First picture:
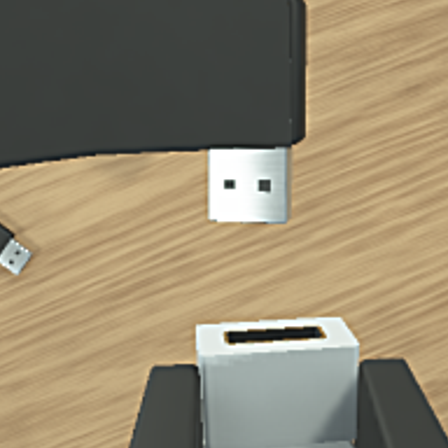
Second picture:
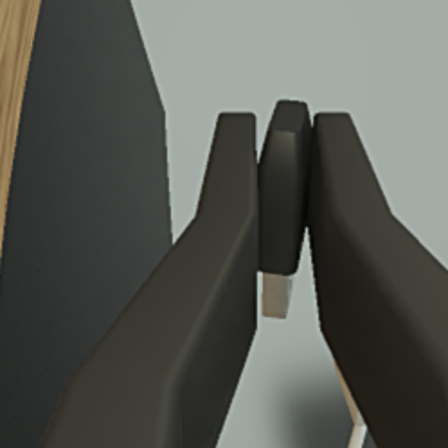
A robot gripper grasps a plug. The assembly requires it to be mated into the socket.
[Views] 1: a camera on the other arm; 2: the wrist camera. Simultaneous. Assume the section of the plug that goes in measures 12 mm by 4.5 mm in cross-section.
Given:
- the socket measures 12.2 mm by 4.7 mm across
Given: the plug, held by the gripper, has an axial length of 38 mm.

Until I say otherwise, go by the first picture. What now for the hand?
Twist the plug 20° counterclockwise, as seen from its rear end. Move the plug 3 mm right and 22 mm towards the camera. Then slide it straight in.

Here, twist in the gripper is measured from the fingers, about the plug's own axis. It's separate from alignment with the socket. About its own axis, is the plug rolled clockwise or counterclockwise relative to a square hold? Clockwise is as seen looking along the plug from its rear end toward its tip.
Clockwise

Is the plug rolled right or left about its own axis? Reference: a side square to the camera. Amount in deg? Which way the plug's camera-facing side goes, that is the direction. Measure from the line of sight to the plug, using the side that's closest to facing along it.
Left, 14°

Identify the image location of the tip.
[250, 219]

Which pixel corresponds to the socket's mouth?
[274, 335]

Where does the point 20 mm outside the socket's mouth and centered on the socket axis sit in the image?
[271, 181]

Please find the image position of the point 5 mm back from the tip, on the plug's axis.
[250, 187]

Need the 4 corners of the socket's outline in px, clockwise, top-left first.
[225, 332], [317, 326], [323, 337], [229, 343]

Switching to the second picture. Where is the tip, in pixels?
[278, 296]

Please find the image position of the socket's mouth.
[384, 318]

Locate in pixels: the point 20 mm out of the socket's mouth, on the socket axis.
[397, 245]

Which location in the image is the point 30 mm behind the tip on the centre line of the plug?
[286, 160]

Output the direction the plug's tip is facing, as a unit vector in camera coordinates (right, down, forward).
[-0.03, 0.91, 0.40]

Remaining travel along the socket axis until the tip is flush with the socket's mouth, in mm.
11 mm

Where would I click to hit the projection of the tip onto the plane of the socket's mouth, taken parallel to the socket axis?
[277, 335]

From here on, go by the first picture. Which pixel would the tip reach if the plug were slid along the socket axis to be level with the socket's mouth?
[252, 290]
